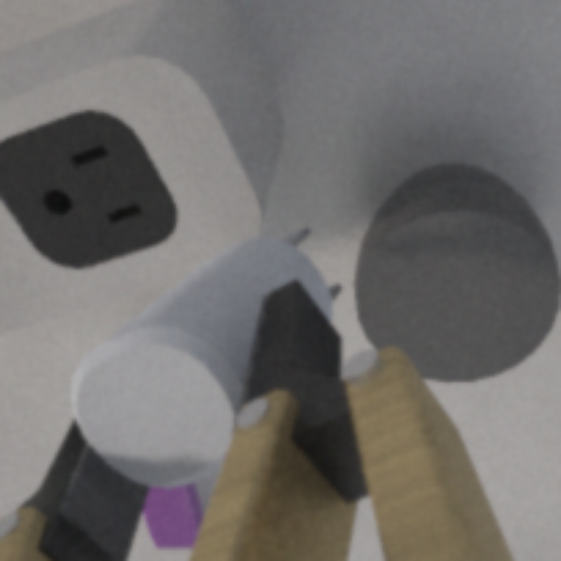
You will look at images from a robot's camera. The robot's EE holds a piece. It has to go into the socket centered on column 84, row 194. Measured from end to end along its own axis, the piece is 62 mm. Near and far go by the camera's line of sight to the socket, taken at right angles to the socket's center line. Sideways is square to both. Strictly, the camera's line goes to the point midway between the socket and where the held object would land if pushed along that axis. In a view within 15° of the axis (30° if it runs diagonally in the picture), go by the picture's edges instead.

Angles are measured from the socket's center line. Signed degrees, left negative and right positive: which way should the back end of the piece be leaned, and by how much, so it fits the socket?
+16°
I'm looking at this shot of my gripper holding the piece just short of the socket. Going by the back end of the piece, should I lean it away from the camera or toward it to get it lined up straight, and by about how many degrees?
Away from the camera, 7°
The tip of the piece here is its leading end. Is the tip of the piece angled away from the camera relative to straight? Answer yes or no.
yes
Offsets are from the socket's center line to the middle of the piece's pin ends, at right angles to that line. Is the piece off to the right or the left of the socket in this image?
The right
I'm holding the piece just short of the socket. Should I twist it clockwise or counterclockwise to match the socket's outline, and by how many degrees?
Clockwise, 10 degrees.
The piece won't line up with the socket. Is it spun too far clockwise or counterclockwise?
It's spun 10° too far counterclockwise.
